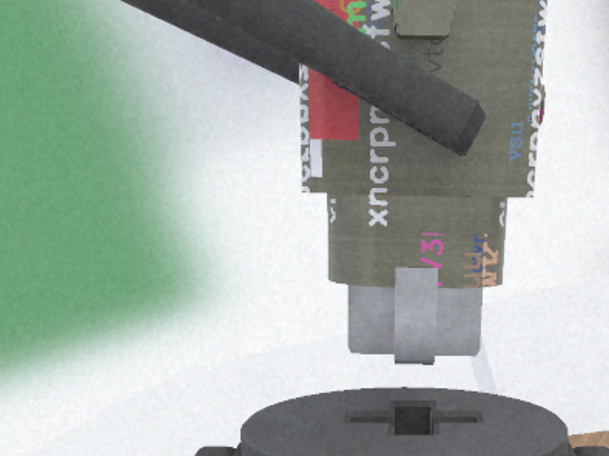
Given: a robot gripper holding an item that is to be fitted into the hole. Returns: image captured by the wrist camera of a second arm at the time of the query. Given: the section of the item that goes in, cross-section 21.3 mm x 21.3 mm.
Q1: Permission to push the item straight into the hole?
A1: Yes. It's lined up and straight, so guide it straight in.
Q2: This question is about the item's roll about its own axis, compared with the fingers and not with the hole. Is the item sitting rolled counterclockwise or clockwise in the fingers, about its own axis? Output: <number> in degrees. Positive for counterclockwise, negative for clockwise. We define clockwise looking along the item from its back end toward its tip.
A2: 0
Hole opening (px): (413, 416)
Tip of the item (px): (413, 351)
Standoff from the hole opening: 11.1 mm
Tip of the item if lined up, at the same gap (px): (413, 351)
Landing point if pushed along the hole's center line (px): (413, 416)
